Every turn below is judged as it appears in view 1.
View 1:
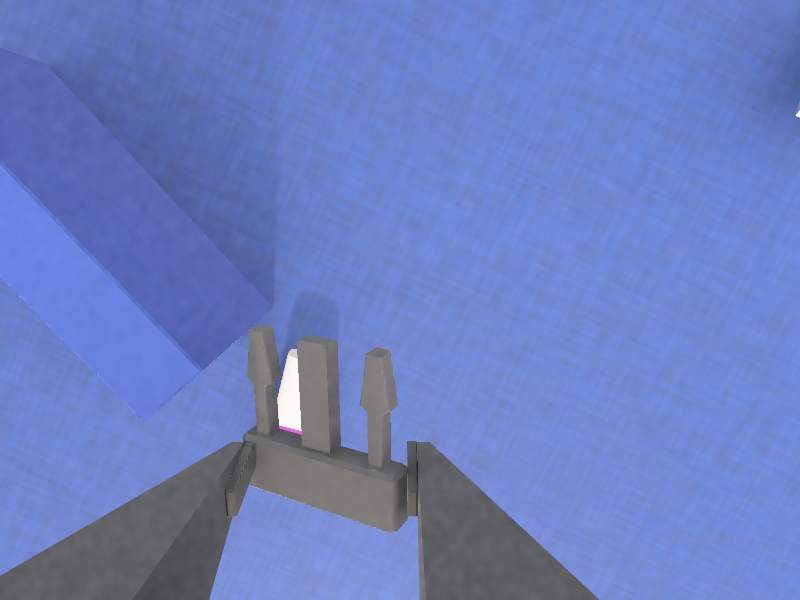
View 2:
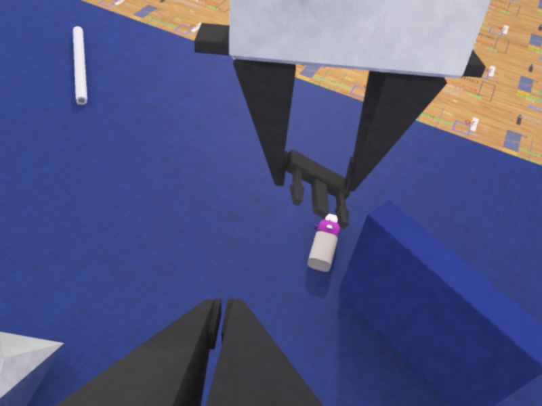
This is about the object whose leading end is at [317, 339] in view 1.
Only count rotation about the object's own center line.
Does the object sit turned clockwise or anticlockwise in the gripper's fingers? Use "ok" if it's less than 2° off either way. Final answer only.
Clockwise
